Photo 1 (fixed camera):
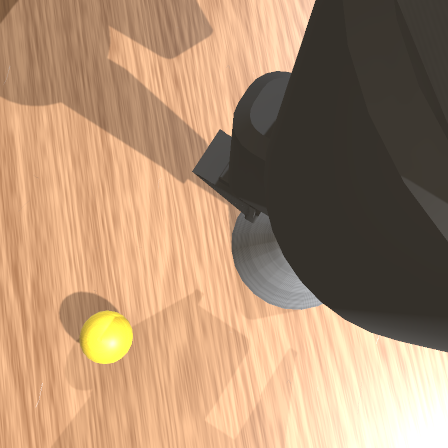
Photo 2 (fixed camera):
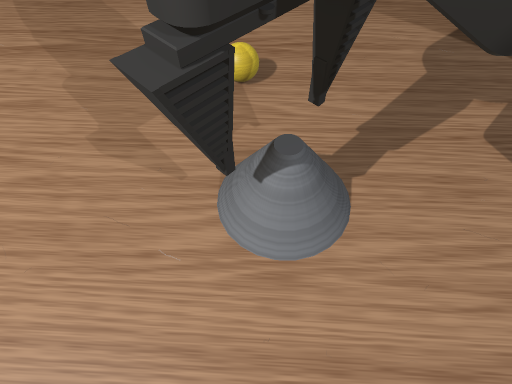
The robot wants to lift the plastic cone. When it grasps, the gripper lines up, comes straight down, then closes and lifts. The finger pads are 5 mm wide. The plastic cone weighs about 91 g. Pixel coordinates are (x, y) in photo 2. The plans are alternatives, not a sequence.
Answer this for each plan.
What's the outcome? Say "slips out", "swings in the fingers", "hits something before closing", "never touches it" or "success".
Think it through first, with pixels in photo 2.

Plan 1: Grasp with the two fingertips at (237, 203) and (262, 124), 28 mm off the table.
Way in: clear.
The fingers overlap it by 5 mm from their tips.
They meet a corner or a slope.
That's too steep for friction to hold.
Answer: slips out

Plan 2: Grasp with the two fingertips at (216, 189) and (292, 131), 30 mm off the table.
Way in: clear.
The fingers overlap it by 9 mm from their tips.
They meet a corner or a slope.
That's too steep for friction to hold.
Answer: slips out
